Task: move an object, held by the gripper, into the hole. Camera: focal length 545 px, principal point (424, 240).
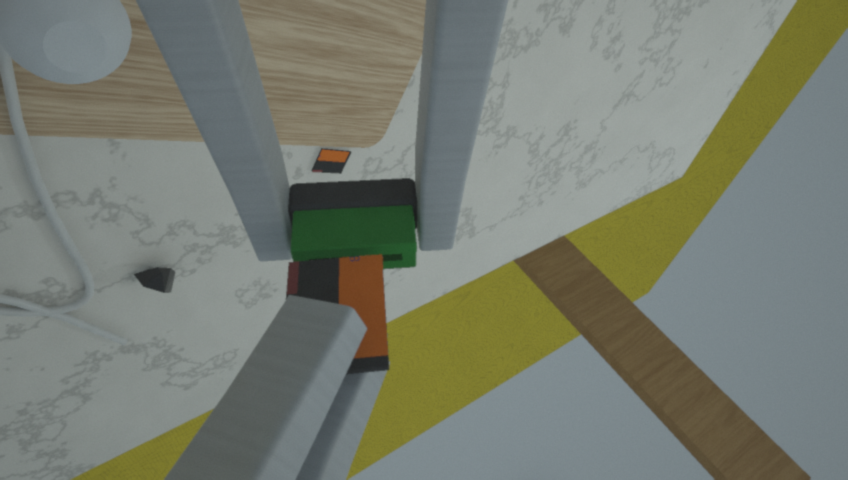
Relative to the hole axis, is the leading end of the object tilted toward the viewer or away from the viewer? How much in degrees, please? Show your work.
If it were straight, the object would be seen about 52° from end-on
It's seen about 52° from end-on
Its rear end leans 52 - 52 = 0°
Final answer: 0°

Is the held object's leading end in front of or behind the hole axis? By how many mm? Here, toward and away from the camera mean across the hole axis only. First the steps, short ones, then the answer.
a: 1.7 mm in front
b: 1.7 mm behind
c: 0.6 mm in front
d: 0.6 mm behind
Leading end at (336, 260), hole at (355, 259)
Gap along the axis ≈ 1.4 mm
Pushed straight in, it lands at (336, 255)
Its miss has a component of 4.1 px toward the viewer
Scale that way ≈ 2.37 px/mm
Offset = 4.1 / 2.37 = 1.7 mm
Final answer: a

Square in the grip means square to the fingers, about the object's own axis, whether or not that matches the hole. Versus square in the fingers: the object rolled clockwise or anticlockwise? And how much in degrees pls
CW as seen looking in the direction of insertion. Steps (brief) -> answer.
Across its leading end, its midline runs from (289, 264) to (382, 256)
Square in the fingers, that would run from (293, 271) to (379, 249)
So it's rolled about 15° clockwise
Final answer: Clockwise, 15°

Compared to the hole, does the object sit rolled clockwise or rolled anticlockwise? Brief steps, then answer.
Across its leading end, its midline runs from (289, 264) to (382, 256)
Matched to the hole, that would run from (289, 263) to (382, 257)
So it's rolled about 2° anticlockwise
Final answer: Anticlockwise
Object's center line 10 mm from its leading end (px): (335, 291)
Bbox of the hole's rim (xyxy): [307, 253, 402, 265]
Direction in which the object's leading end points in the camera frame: [-0.10, -0.76, 0.64]
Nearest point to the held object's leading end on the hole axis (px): (355, 264)
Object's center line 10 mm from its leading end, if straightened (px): (335, 291)
